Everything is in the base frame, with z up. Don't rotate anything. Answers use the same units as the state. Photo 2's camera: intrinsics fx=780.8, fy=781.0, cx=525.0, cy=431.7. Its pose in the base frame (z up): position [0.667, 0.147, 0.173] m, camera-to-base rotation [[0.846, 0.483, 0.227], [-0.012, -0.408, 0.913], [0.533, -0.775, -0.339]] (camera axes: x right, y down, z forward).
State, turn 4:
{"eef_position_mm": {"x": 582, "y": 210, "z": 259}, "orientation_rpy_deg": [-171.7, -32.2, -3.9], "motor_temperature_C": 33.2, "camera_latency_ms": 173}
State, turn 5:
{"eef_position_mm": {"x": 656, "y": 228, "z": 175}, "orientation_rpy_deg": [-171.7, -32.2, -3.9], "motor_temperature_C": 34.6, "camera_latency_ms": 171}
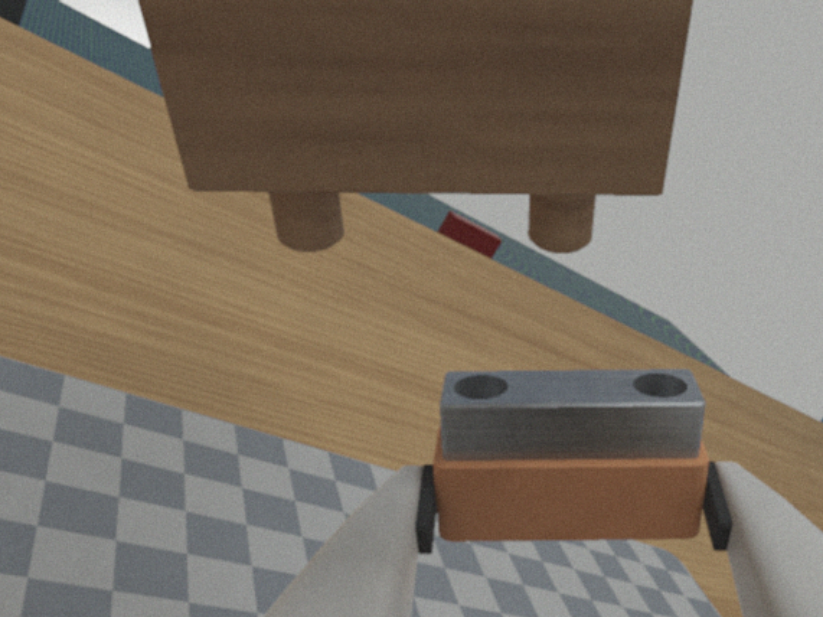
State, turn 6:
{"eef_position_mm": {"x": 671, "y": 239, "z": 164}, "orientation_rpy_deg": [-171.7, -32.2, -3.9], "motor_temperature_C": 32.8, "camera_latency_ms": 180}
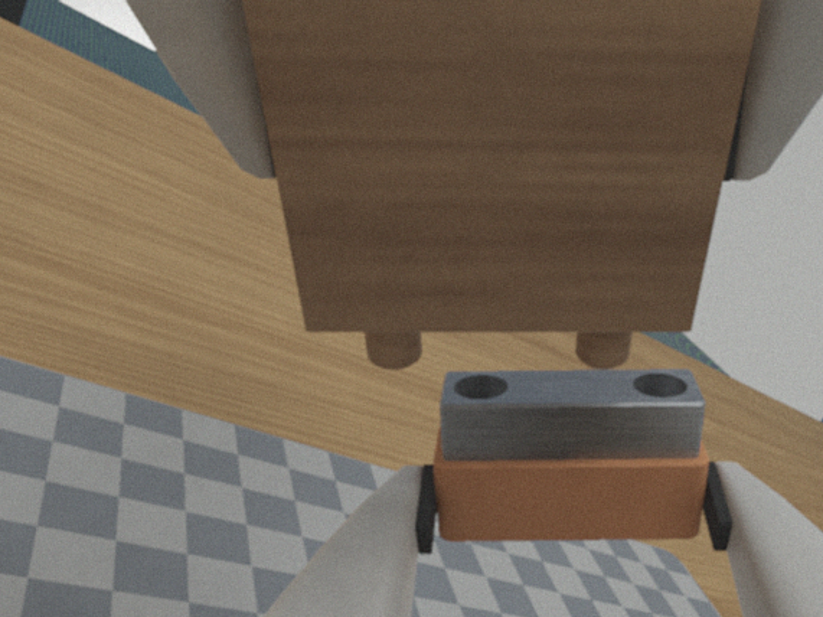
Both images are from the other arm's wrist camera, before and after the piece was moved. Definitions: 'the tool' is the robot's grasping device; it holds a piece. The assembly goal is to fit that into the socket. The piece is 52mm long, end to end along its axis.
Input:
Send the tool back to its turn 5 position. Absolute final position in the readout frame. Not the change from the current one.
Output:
{"x": 656, "y": 228, "z": 175}
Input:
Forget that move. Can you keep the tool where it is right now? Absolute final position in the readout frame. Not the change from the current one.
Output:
{"x": 671, "y": 239, "z": 164}
